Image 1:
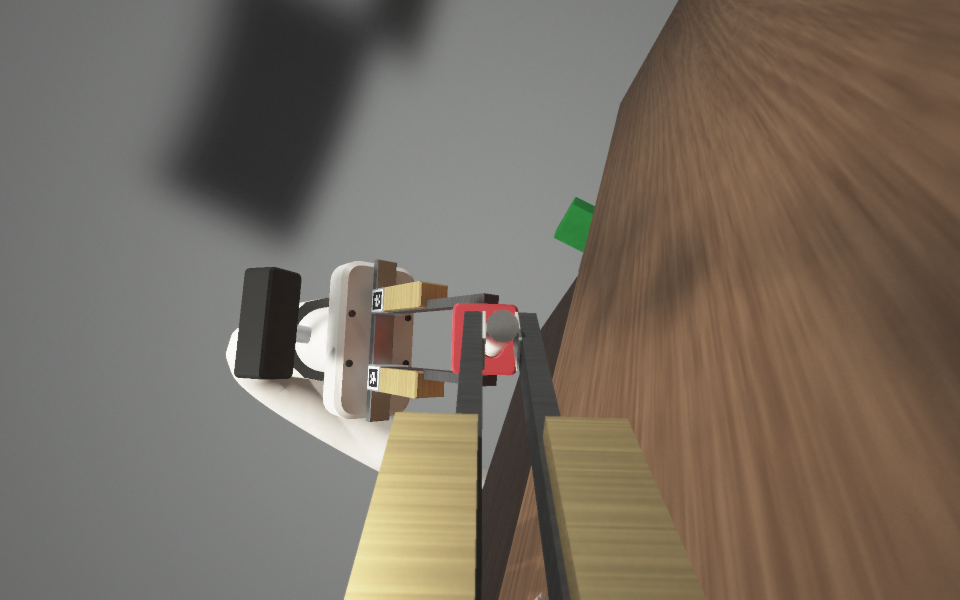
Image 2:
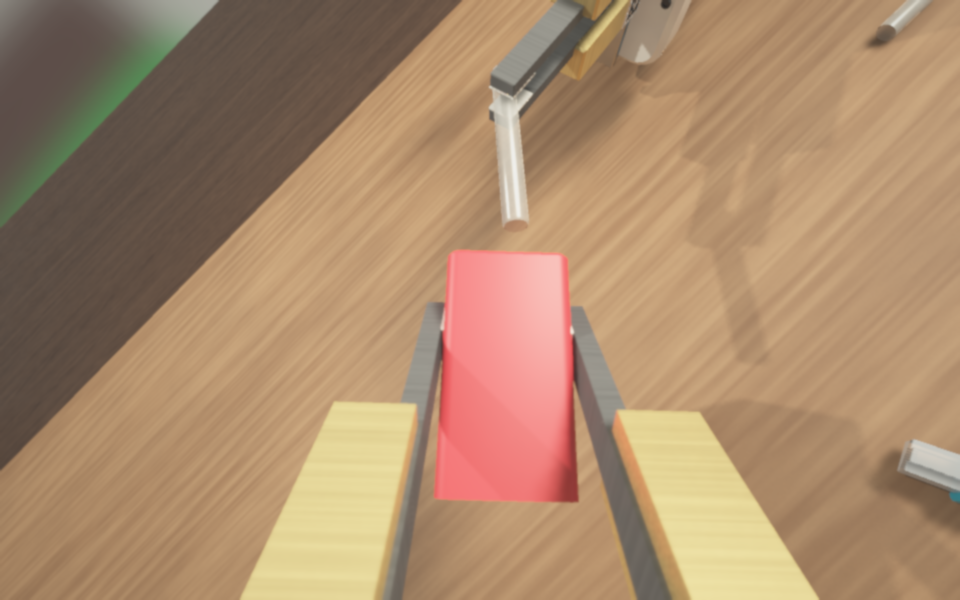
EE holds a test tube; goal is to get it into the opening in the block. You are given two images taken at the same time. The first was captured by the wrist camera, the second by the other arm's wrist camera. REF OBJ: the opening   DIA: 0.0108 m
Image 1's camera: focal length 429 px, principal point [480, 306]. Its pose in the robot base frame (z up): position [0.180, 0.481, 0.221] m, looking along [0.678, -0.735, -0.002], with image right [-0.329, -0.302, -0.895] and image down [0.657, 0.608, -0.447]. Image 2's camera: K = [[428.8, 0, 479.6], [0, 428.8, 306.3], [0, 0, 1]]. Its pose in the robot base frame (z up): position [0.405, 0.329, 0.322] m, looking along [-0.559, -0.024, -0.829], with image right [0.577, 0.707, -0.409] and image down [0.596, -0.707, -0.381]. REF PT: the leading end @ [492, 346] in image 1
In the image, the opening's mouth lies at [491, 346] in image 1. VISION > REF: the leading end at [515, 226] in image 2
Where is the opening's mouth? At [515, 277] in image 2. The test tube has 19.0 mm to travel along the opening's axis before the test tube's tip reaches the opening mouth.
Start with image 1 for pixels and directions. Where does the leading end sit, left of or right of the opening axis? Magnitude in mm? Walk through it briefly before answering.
Leading end at [492, 346], opening at [491, 346]
Gap along the axis ≈ 19.0 mm
Pushed straight in, it lands at [491, 346]
Its miss has a component of 0.0 px left
Scale that way ≈ 2.09 px/mm
Offset = 0.0 / 2.09 = 0.0 mm
So: 0.0 mm
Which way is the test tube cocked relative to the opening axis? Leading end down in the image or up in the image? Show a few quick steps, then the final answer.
Leading end at [492, 346]
50 mm back along its center line: [498, 334]
If it were straight, that would be at [492, 345]
The difference has a component of 11.0 px up in the image
At about 3.15 px/mm, that's 11.0 / 3.15 = 3.5 mm
Its back end leans asin(3.5 / 50) = 4° that way, so its leading end points down in the image
So: Down
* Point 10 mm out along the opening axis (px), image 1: [491, 345]
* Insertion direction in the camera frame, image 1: [0.02, 0.10, 0.99]
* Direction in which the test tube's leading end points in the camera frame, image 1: [-0.01, 0.17, 0.99]
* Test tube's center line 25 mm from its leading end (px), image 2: [510, 166]
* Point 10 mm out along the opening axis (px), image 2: [515, 250]
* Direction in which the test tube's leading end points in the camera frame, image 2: [0.04, 0.93, -0.37]
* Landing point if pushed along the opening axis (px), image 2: [516, 277]
